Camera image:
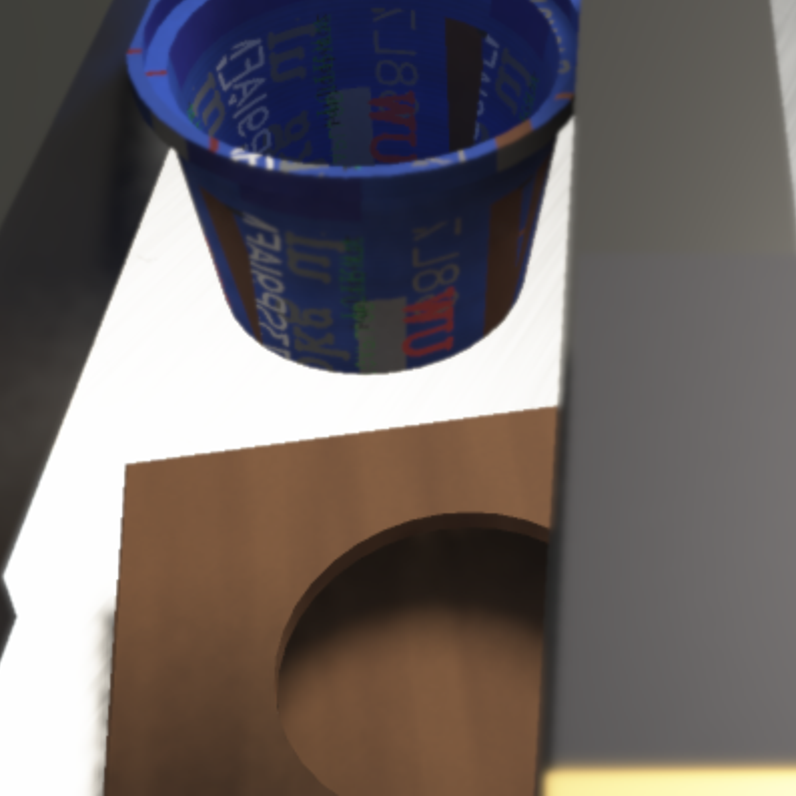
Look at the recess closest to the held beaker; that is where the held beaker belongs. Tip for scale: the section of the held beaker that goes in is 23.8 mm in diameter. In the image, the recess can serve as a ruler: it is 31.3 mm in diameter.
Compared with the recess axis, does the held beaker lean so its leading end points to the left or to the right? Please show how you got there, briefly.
Leading end at (376, 265)
20 mm back along its center line: (367, 60)
If it were straight, that would be at (356, 58)
The difference has a component of 10.0 px to the right
At about 14.01 px/mm, that's 10.0 / 14.01 = 0.7 mm
Its tail end leans asin(0.7 / 20) = 2° that way, so its leading end points to the left
Answer: Left

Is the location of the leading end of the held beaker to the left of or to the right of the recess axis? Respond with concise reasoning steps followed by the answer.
Leading end at (376, 265), recess at (458, 654)
Gap along the axis ≈ 35.2 mm
Pushed straight in, it lands at (402, 554)
Its miss has a component of 47.2 px to the left
Scale that way ≈ 11.37 px/mm
Offset = 47.2 / 11.37 = 4.2 mm
Answer: Left

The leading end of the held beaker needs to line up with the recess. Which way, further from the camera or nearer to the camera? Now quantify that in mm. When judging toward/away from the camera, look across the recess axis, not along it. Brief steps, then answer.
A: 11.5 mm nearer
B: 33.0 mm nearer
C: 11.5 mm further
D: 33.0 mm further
Leading end at (376, 265), recess at (458, 654)
Gap along the axis ≈ 35.2 mm
Pushed straight in, it lands at (402, 554)
Its miss has a component of 106.7 px further from the camera
Scale that way ≈ 9.31 px/mm
Offset = 106.7 / 9.31 = 11.5 mm
Answer: A

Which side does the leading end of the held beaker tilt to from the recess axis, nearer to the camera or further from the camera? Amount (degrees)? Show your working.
Leading end at (376, 265)
20 mm back along its center line: (367, 60)
If it were straight, that would be at (356, 58)
The difference has a component of 2.7 px nearer to the camera
At about 7.78 px/mm, that's 2.7 / 7.78 = 0.3 mm
Its tail end leans asin(0.3 / 20) = 1° that way, so its leading end points further from the camera
Answer: 1° further

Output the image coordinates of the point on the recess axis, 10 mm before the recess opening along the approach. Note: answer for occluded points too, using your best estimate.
(453, 580)

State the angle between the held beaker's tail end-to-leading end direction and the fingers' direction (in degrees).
89

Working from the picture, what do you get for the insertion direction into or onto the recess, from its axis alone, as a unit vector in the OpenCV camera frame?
[-0.02, 0.82, 0.58]

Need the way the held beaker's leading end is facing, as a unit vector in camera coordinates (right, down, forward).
[-0.06, 0.81, 0.58]
